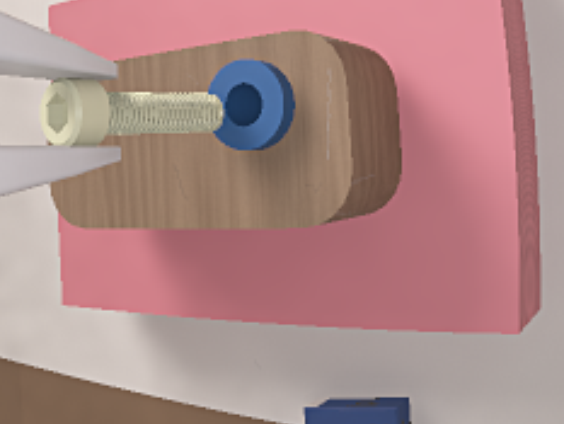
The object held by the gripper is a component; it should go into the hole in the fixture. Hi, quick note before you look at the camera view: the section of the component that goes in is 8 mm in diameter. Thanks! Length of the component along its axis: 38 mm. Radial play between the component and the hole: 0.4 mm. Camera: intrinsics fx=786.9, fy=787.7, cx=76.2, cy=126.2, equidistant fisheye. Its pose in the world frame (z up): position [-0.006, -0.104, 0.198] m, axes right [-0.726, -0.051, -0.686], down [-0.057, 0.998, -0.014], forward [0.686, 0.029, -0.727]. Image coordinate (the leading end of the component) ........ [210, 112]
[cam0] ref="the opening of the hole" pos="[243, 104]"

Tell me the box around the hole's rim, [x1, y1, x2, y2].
[225, 82, 262, 126]
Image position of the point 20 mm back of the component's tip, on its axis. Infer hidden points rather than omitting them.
[136, 113]
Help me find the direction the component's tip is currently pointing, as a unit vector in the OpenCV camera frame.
[0.81, -0.01, 0.59]
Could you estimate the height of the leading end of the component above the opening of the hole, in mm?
2.5
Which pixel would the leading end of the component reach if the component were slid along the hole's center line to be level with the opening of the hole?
[217, 113]
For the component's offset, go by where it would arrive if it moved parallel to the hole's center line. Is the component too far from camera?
Yes
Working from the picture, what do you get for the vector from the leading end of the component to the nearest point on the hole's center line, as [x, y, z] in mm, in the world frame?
[-6.3, -2.0, 0.0]
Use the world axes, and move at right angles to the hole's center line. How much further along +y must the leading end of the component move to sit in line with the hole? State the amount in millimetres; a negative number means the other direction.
-2.0
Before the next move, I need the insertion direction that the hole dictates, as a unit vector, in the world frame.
[0.00, 0.00, -1.00]
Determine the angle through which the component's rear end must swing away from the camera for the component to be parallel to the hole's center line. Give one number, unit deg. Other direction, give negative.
-10
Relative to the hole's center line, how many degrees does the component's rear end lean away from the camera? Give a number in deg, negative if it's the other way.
10
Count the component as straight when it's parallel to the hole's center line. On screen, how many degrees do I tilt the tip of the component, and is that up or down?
2°, down
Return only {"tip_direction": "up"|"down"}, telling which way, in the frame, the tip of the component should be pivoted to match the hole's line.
{"tip_direction": "down"}
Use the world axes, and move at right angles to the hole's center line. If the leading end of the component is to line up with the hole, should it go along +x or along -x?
-x
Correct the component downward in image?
No
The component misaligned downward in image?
Yes
